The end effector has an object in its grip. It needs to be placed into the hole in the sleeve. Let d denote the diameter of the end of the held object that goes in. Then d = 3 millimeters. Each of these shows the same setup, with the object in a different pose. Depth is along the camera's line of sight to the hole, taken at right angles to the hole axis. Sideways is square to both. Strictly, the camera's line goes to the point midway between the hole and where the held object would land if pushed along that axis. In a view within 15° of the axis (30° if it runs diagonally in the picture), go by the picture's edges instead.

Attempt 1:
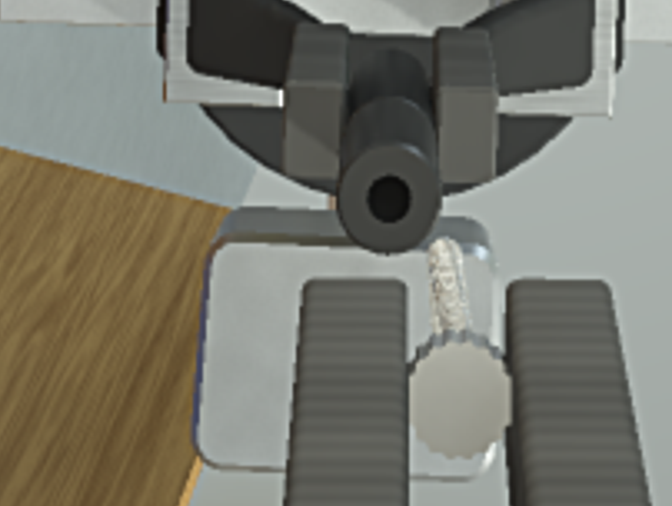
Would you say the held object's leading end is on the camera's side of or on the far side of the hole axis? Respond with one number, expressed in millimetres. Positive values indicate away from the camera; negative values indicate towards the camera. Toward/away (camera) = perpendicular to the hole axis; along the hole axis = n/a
-2.8
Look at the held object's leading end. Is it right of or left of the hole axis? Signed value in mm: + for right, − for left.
4.8

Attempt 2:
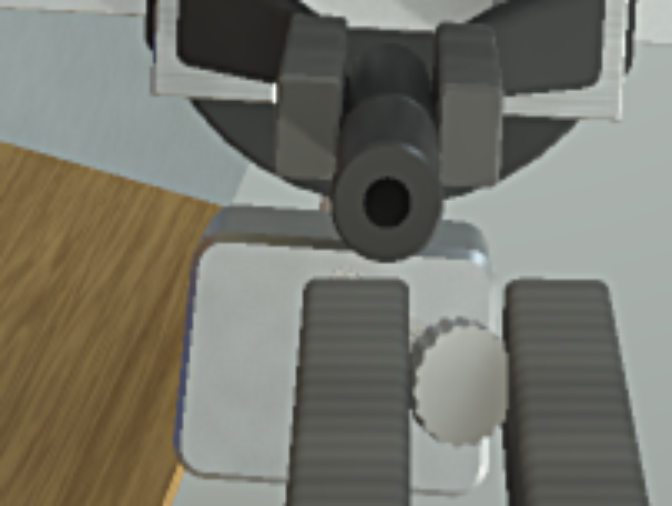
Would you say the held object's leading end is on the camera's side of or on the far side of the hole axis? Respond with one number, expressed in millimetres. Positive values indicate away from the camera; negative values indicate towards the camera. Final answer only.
1.5
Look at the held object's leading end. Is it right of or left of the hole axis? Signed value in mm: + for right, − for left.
-3.5

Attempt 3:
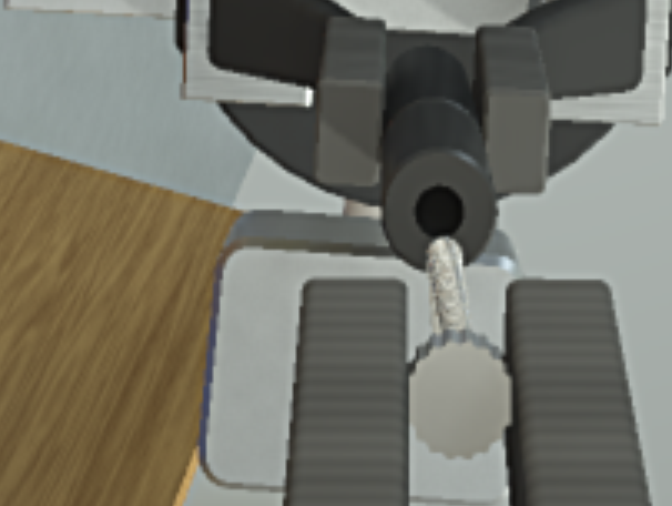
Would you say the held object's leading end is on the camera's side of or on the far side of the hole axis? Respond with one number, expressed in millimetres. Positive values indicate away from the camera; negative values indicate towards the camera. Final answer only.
0.0
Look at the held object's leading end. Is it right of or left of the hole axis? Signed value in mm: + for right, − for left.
0.0

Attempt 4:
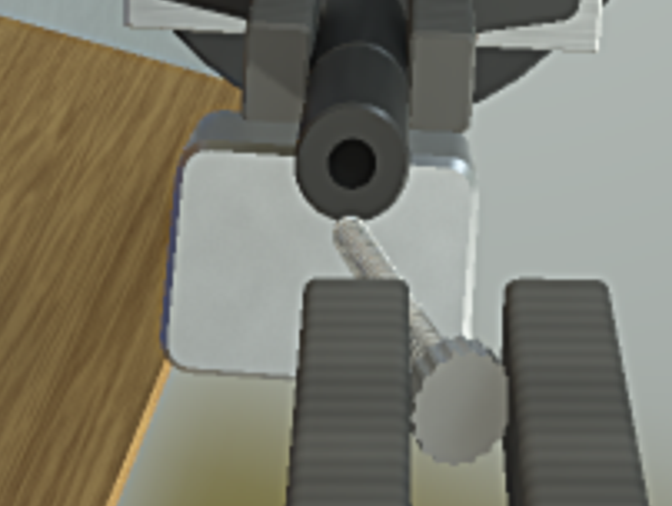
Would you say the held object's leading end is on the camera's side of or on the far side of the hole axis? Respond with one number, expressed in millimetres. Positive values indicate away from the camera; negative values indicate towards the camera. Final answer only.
0.5
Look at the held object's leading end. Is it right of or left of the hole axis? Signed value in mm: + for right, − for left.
0.1

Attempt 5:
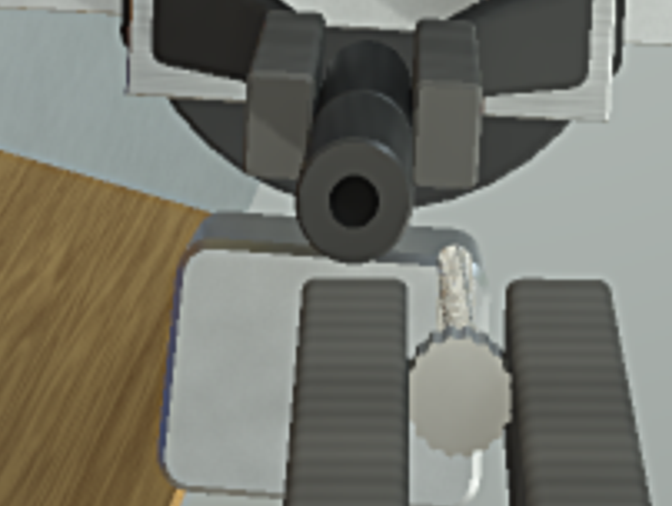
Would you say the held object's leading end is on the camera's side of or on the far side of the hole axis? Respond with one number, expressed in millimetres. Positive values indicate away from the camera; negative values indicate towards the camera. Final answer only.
1.8
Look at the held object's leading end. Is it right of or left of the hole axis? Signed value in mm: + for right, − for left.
8.8

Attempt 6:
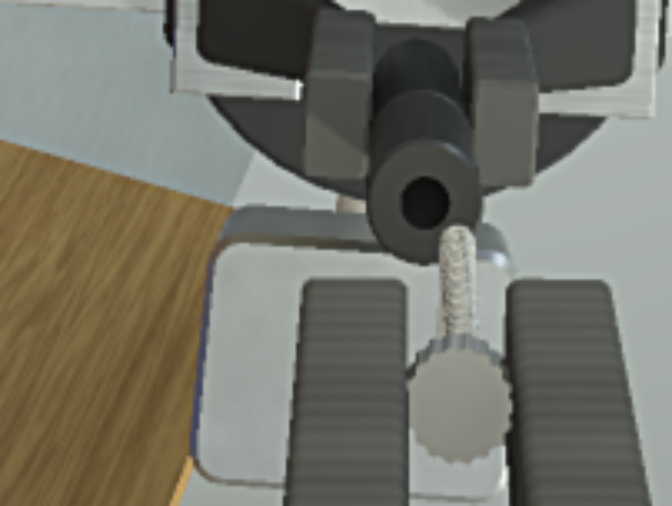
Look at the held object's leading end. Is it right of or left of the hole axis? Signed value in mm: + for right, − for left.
2.5

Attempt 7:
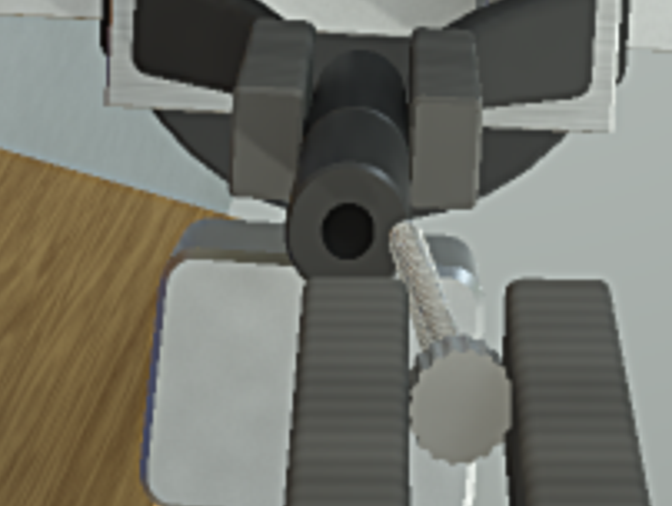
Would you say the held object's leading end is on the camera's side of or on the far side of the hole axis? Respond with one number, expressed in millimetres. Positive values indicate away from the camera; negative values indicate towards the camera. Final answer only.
0.0
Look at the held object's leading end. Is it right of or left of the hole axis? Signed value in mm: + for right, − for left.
4.9

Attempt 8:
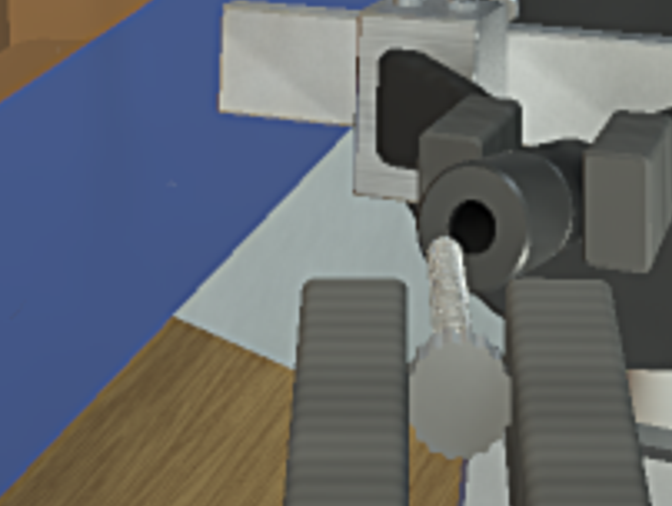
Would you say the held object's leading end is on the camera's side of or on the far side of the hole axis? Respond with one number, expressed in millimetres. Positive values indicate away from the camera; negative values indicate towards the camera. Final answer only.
-0.2
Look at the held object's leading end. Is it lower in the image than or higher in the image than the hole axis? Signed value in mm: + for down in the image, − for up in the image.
1.2
